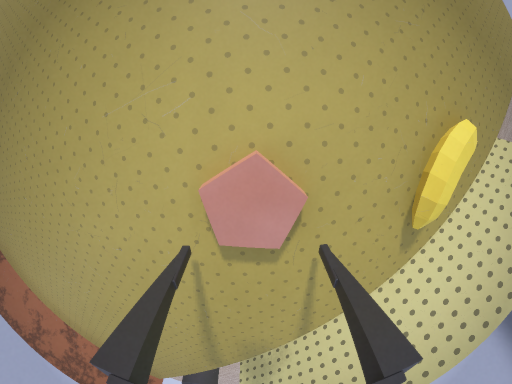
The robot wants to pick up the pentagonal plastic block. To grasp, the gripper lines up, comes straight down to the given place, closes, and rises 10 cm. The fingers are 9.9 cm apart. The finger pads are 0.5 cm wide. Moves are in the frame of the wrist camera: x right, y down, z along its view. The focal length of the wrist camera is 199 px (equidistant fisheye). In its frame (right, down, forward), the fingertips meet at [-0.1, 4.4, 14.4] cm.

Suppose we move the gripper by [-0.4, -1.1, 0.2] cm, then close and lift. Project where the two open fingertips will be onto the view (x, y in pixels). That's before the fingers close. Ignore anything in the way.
[185, 234] and [313, 234]

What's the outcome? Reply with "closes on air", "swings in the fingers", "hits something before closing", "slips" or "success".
success
